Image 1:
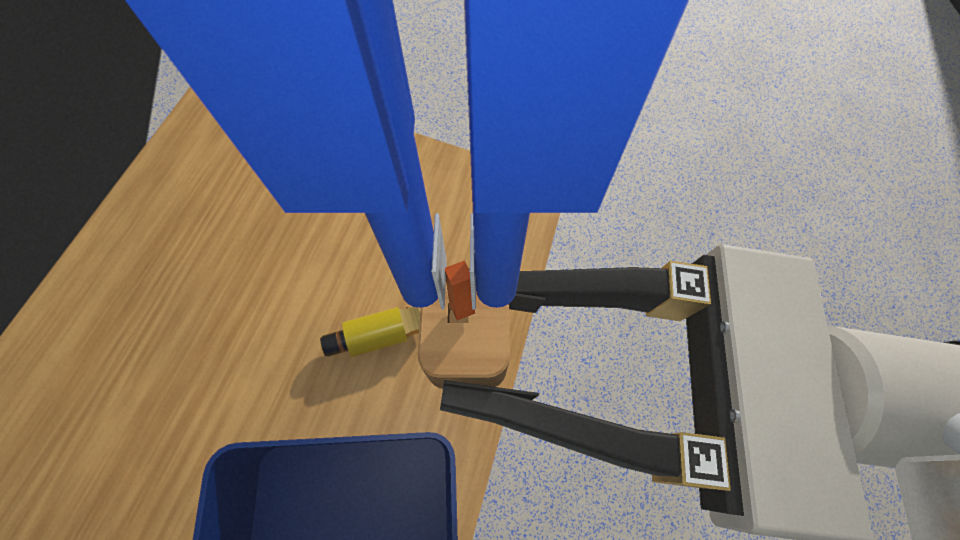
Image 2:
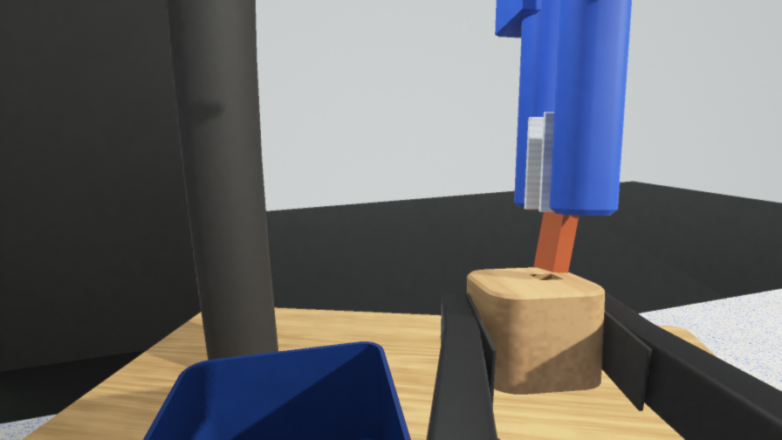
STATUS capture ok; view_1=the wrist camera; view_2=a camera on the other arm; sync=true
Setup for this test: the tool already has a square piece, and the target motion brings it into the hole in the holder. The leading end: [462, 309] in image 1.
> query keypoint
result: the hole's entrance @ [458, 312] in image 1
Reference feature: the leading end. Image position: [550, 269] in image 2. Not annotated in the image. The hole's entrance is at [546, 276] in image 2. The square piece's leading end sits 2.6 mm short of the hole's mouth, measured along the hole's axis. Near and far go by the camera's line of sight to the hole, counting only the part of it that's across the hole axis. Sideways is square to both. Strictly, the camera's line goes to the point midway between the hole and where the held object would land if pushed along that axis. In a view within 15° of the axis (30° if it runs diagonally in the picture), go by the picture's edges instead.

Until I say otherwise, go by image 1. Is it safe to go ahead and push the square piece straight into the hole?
No. Tilt the square piece's rear end 10° to the near side, pivoting on its leading end. Roll it 24° clockwise, as seen from its rear end. Shift the square piece 2 mm left. Then slide it straight in.

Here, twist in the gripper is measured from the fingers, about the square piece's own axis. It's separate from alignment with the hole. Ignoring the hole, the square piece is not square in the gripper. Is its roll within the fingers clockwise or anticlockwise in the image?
Anticlockwise

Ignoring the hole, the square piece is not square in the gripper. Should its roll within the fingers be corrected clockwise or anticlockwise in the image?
Clockwise

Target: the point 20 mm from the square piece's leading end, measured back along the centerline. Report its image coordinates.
[459, 279]

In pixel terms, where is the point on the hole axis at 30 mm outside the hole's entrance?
[453, 282]

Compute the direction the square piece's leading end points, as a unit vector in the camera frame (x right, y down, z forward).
[0.01, 0.55, 0.84]

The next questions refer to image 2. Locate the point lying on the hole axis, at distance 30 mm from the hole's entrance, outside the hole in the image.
[548, 180]

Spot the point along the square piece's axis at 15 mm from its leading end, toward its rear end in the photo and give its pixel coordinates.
[559, 222]

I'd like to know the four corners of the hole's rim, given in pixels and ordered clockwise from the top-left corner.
[529, 274], [551, 273], [564, 279], [540, 280]

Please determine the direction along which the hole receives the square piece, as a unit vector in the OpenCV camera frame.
[0.01, 0.99, 0.10]

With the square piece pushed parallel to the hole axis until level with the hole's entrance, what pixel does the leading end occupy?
[550, 278]

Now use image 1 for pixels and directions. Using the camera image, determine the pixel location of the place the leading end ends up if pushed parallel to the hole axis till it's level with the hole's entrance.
[462, 311]

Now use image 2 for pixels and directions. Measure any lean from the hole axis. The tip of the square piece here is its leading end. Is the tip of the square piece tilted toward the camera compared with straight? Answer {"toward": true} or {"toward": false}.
{"toward": true}

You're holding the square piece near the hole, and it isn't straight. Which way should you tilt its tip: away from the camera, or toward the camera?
away
